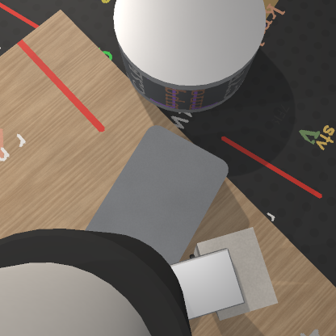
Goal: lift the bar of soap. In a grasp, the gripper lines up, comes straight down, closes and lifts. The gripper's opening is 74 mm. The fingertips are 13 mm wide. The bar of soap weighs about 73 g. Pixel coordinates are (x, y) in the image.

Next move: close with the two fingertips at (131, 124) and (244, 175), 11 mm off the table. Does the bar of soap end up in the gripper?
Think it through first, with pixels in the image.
Way in: clear.
The fingers overlap it by 12 mm from their tips.
Width at the pads: 50 mm
Once gripped, the pads press on it about 5° from head-on.
Weight: about 73 g
Center of mass: (157, 206), 37 mm horizontally from the middle of where it's gripped
The pads can hold that.
Answer: Yes.
